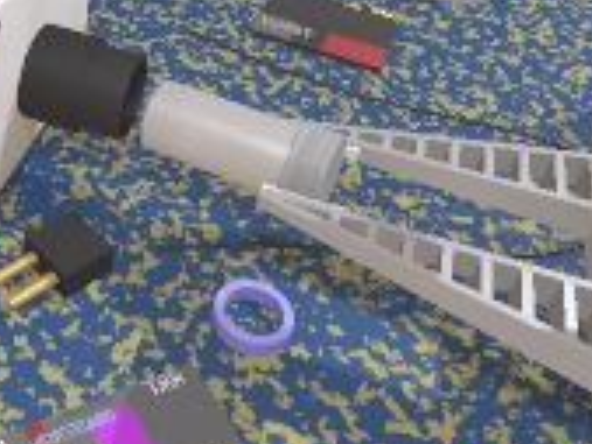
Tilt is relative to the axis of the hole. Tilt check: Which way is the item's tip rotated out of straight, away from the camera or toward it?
The tip is rotated 10° away from the camera.
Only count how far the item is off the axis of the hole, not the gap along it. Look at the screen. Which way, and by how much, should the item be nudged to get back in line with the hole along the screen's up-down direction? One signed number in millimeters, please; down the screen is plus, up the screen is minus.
-3 mm
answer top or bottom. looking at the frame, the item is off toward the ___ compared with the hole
bottom
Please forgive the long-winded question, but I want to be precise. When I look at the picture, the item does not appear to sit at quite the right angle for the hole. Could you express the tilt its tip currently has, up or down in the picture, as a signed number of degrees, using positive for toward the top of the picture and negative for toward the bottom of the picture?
+4°
